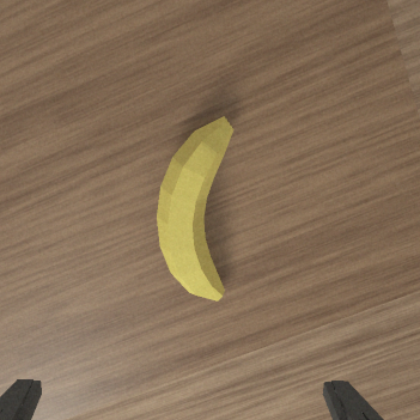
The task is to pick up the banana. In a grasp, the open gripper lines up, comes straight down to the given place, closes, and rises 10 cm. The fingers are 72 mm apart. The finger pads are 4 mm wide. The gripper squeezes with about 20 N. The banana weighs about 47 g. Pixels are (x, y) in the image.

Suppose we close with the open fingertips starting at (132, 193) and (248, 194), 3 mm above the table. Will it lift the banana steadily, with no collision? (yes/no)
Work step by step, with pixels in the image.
Way in: clear.
The fingers overlap it by 22 mm from their tips.
Width at the pads: 29 mm
Once gripped, the pads press on it about 15° from head-on.
Weight: about 47 g
Center of mass: (190, 217), 13 mm horizontally from the middle of where it's gripped
The pads can hold that.
Answer: yes
